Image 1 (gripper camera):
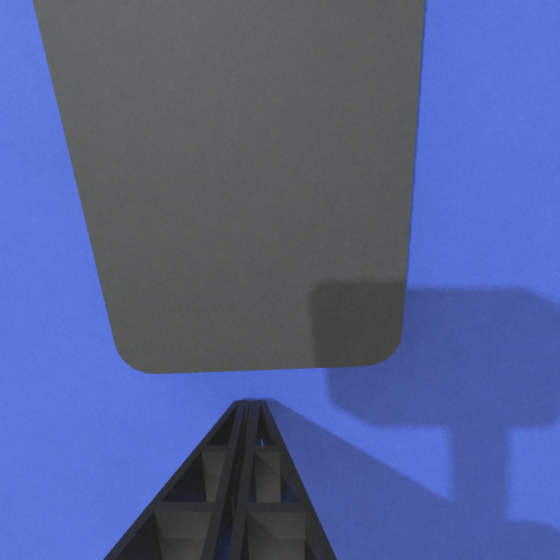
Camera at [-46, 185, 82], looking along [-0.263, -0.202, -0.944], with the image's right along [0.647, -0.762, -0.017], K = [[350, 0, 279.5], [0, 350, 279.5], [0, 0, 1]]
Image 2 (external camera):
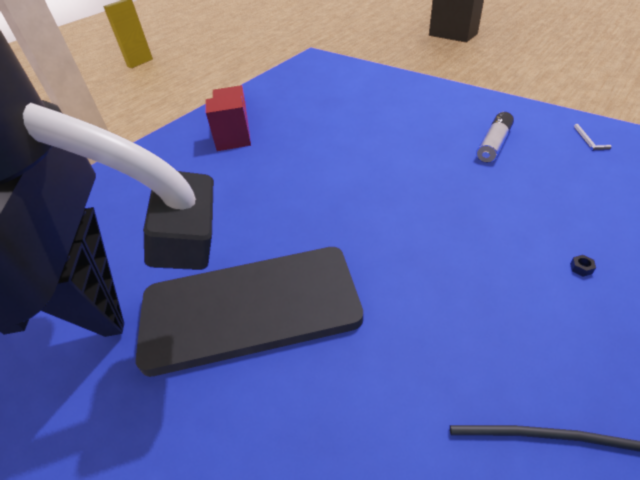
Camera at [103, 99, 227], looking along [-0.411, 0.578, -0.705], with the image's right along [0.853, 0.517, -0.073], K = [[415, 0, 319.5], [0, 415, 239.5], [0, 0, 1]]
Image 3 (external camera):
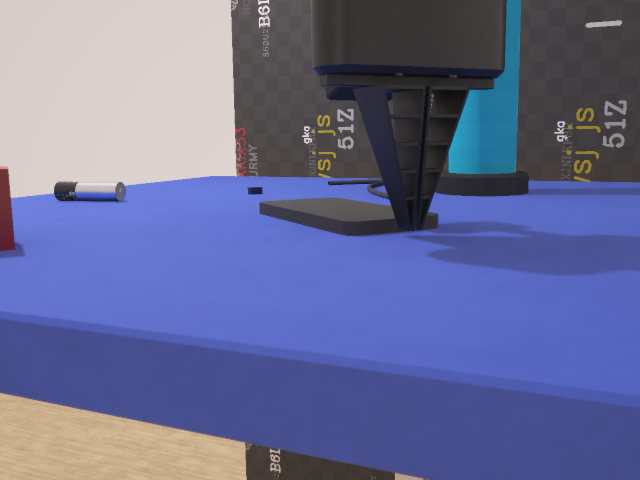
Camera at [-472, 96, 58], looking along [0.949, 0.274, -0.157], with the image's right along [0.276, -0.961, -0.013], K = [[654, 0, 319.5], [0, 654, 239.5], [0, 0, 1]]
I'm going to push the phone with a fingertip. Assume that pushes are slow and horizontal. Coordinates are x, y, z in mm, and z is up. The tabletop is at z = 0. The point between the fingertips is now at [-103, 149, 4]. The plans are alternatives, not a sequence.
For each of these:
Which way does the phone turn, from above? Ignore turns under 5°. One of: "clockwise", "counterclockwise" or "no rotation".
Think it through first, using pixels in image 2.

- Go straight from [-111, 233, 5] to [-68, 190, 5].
Center of mass: [249, 305]
Path: [195, 243] to [197, 305]
Looking along the push, its line passes 34 mm right of the center of mass.
Pushing on the right turns it counterclockwise.
Answer: counterclockwise

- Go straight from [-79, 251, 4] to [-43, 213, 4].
Center of mass: [249, 305]
Path: [241, 242] to [247, 295]
Looking along the push, its line passes 1 mm right of the center of mass.
That leaves almost no lever to turn it.
Answer: no rotation

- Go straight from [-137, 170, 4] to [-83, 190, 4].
Center of mass: [249, 305]
Path: [107, 288] to [181, 296]
The line of the push goes through the center of mass.
That leaves almost no lever to turn it.
Answer: no rotation

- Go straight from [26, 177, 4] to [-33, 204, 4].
Center of mass: [249, 305]
Path: [303, 386] to [250, 311]
Looking along the push, its line passes 2 mm left of the center of mass.
That leaves almost no lever to turn it.
Answer: no rotation

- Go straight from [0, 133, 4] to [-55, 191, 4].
Center of mass: [249, 305]
Path: [217, 433] to [213, 312]
Looking along the push, its line passes 25 mm left of the center of mass.
Pushing on the left turns it clockwise.
Answer: clockwise
